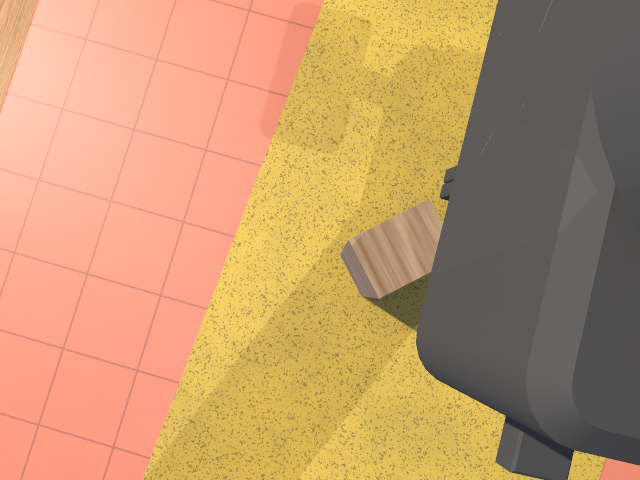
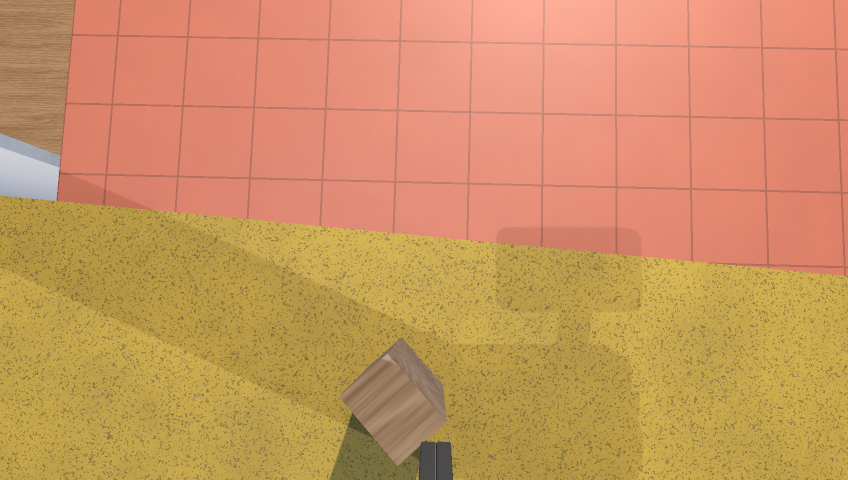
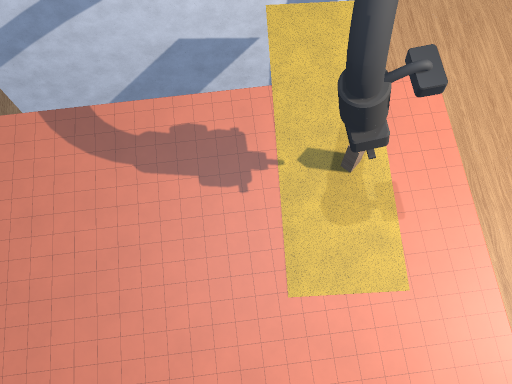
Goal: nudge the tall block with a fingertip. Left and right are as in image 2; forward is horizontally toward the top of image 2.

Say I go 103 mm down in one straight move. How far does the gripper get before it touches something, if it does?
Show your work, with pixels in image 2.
Path of the gripper's tip: (435, 457) to (435, 396)
Height above the table: 130 mm to 27 mm
After 42 mm, a finger hits the tall block at (429, 436).
Answer: About 42 mm
